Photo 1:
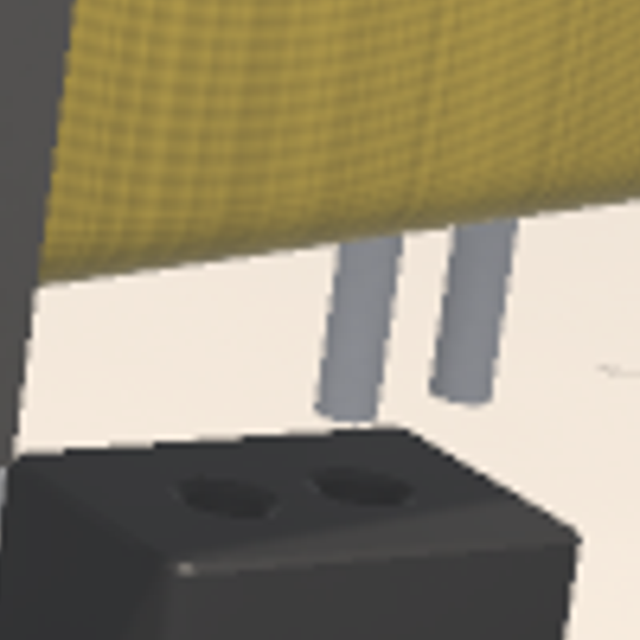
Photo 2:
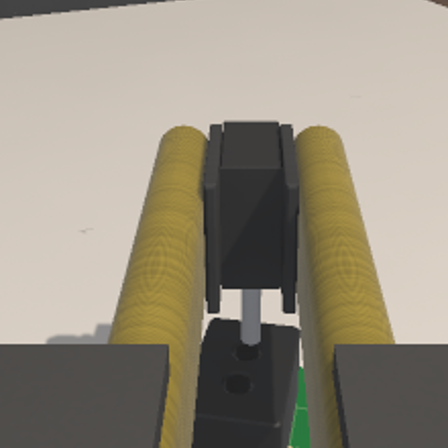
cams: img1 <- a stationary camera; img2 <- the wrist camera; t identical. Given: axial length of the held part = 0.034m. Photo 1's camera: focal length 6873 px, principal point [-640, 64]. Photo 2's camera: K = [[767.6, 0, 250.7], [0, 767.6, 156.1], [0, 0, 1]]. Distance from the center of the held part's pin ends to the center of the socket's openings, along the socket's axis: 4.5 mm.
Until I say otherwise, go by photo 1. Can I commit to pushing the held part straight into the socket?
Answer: Not yet. Turn the held part 10° clockwise, as seen from its tail end. Move the held part 5 mm to the left and 3 mm toward the viewer. Then push it straight in.
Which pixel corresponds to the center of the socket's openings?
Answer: [294, 492]
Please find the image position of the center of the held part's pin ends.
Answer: [403, 403]
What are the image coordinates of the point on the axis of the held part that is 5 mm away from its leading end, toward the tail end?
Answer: [417, 309]
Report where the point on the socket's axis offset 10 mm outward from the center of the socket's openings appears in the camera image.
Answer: [322, 302]
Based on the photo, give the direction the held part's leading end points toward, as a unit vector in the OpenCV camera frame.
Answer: [-0.10, 0.96, 0.28]
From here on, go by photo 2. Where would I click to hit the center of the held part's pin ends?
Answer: [251, 323]
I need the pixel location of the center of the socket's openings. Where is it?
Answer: [242, 365]
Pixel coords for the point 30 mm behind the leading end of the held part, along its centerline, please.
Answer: [251, 164]
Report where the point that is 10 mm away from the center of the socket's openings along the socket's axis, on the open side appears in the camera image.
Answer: [242, 316]
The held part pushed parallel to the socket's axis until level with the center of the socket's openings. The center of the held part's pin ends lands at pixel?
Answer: [251, 344]
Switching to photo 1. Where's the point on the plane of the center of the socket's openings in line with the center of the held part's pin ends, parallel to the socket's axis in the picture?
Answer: [390, 488]
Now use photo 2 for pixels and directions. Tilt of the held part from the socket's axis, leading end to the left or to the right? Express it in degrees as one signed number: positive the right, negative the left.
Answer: 0
